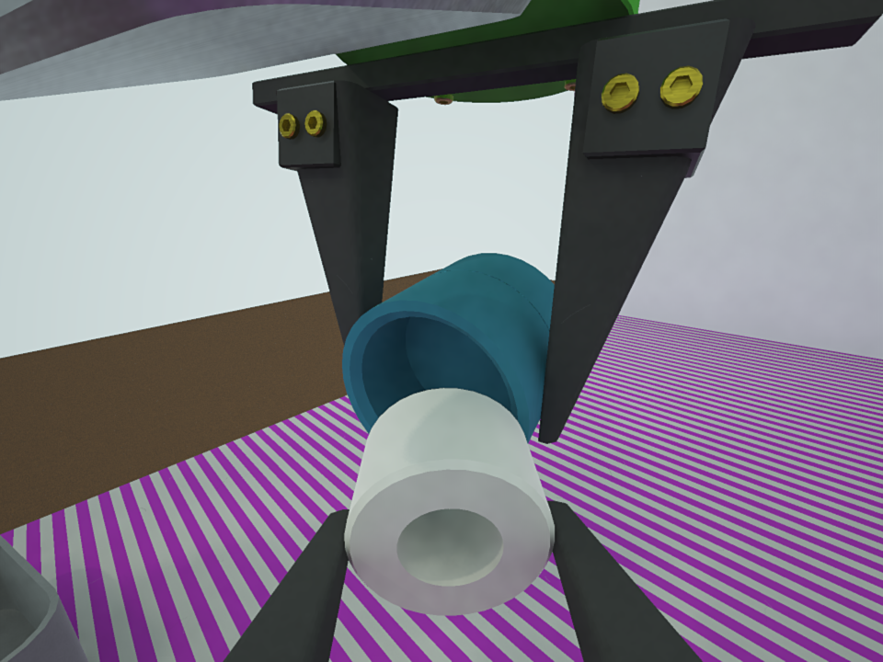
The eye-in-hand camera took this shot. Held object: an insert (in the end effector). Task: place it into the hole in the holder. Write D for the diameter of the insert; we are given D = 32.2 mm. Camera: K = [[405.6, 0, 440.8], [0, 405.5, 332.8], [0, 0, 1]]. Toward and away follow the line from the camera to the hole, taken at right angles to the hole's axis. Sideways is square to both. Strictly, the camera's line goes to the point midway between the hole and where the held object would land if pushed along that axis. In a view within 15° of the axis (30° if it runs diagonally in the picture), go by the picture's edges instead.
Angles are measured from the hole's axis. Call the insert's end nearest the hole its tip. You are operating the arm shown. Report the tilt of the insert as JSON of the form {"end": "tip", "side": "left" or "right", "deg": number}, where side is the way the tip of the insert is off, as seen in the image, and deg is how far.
{"end": "tip", "side": "left", "deg": 22}
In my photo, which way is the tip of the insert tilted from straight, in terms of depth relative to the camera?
Away from the camera
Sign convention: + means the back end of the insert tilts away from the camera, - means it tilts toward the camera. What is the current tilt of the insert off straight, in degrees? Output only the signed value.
-19
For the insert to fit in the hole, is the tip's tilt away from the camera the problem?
Yes
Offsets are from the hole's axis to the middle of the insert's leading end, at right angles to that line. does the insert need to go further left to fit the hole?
yes
